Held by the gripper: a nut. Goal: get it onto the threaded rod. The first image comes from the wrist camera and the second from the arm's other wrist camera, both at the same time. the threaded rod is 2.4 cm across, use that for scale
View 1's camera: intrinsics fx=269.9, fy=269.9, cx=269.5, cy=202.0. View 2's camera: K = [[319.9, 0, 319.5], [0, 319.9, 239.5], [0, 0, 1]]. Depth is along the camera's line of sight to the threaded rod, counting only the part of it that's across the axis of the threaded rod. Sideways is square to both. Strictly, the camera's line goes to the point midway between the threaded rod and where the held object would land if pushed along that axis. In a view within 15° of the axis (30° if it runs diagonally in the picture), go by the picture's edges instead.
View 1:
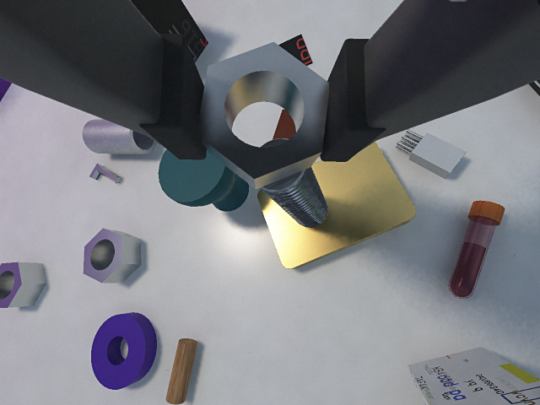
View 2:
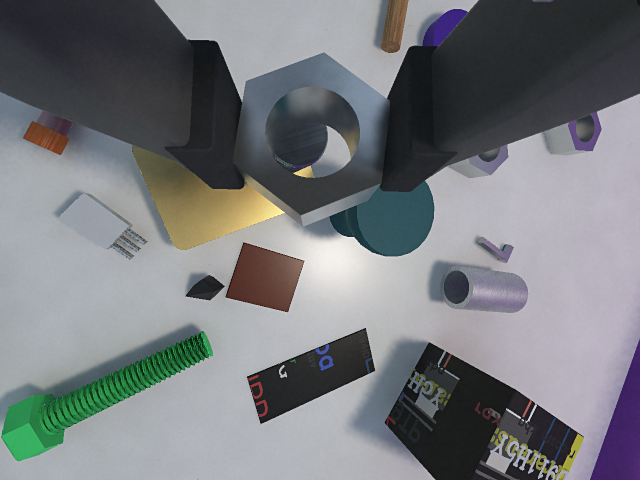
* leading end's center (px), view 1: (264, 132)
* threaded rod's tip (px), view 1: (276, 163)
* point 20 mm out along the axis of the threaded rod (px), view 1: (259, 140)
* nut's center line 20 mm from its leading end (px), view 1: (264, 109)
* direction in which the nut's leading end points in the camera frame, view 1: [-0.03, 0.10, 0.99]
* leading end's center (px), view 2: (312, 159)
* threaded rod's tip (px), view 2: (297, 132)
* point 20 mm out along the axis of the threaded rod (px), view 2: (317, 115)
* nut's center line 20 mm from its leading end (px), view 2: (312, 132)
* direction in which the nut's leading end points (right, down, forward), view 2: [-0.03, 0.10, 0.99]
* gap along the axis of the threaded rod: 0.0080 m
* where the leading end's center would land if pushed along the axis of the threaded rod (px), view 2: (304, 163)
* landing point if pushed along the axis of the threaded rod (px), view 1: (270, 142)
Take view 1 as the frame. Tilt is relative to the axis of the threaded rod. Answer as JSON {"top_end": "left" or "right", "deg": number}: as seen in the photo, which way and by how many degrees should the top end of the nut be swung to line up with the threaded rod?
{"top_end": "left", "deg": 11}
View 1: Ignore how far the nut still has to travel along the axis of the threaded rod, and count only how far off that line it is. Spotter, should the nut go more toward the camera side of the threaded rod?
Yes
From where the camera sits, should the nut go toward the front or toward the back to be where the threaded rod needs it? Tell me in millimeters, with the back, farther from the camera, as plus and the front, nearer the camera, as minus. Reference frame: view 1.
-10.0 mm
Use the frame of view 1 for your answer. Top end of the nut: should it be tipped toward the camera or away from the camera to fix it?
away
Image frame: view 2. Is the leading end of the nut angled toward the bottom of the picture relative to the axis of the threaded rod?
yes
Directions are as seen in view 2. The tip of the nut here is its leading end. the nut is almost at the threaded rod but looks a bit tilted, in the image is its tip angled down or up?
its tip is angled down.
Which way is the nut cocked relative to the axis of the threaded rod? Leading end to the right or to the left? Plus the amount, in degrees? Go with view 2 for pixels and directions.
right, 19 degrees
